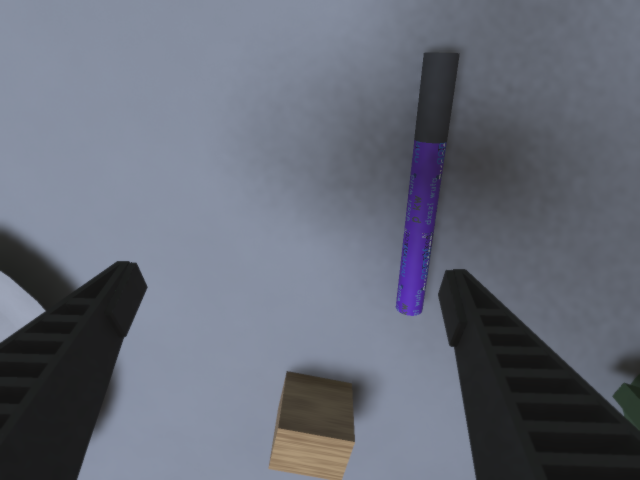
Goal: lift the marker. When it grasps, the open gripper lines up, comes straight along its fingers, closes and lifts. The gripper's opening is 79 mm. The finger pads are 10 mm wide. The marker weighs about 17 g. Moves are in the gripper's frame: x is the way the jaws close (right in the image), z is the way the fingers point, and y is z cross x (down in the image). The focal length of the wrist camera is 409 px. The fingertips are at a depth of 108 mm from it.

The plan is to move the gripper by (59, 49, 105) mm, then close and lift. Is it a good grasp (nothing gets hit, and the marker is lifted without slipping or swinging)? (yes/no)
yes

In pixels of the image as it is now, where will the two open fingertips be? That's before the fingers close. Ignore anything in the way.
(348, 190) and (498, 193)

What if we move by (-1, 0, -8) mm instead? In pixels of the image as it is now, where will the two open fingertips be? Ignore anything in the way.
(127, 296) and (441, 304)

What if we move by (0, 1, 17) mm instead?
(163, 234) and (430, 240)

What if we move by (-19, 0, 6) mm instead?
(83, 255) and (366, 262)

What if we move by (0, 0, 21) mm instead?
(167, 221) and (428, 227)
